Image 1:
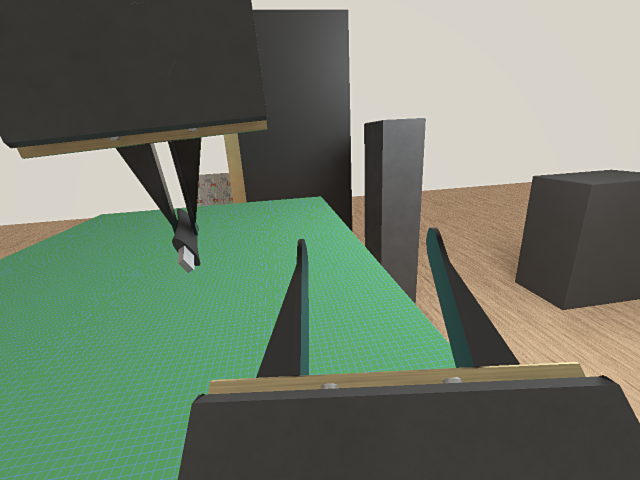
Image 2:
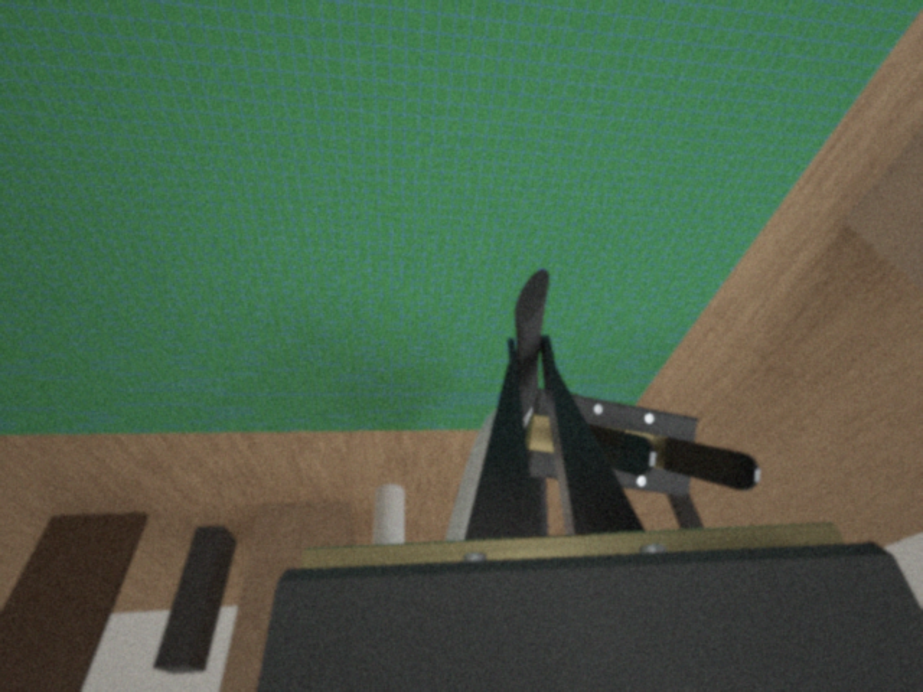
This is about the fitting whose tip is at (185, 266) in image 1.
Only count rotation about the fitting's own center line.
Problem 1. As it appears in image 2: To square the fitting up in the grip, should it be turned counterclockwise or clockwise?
counterclockwise
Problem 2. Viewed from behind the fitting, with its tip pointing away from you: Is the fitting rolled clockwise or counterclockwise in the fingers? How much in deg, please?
clockwise, 25.4°
